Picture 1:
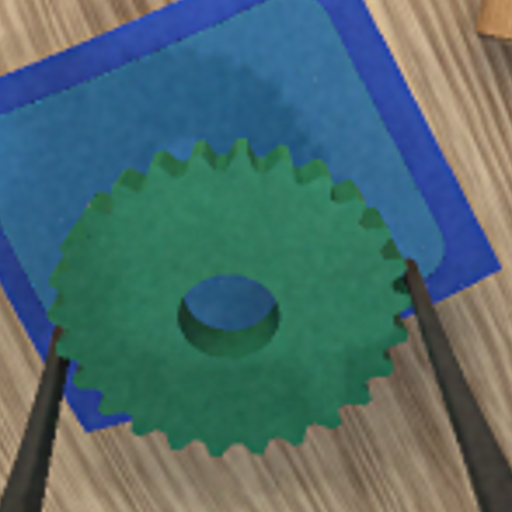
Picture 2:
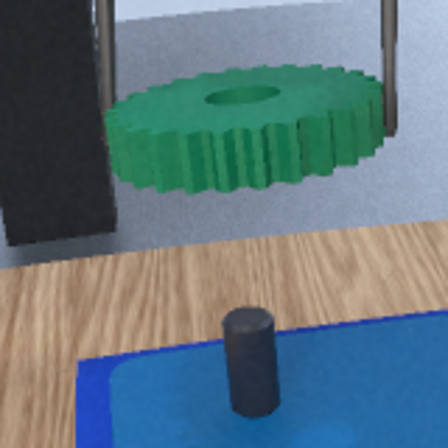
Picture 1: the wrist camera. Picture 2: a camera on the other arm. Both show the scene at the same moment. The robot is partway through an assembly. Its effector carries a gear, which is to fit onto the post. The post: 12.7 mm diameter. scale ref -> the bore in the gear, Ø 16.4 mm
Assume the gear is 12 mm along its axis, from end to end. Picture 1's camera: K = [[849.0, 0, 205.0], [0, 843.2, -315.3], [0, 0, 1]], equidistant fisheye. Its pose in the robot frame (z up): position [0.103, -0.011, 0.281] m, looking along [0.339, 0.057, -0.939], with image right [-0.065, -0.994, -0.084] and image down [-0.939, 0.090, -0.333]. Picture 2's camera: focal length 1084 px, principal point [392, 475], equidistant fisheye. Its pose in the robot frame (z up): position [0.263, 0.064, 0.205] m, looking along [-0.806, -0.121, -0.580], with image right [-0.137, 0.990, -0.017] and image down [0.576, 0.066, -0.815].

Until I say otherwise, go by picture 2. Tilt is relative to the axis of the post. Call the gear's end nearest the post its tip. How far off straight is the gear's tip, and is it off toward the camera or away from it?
2°, toward the camera

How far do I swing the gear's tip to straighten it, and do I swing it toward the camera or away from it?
2°, away from the camera

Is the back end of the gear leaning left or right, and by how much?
Left, 2°

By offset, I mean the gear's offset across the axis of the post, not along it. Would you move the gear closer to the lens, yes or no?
No

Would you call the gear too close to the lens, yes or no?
Yes
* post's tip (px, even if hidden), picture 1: [265, 244]
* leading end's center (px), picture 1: [230, 291]
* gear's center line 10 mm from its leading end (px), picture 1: [229, 312]
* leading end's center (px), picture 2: [248, 148]
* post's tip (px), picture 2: [247, 315]
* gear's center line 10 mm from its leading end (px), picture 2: [243, 104]
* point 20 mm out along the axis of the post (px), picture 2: [240, 239]
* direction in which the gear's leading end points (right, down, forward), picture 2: [0.05, 0.83, 0.56]
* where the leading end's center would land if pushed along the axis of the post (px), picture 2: [262, 327]
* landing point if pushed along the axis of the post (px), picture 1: [241, 223]
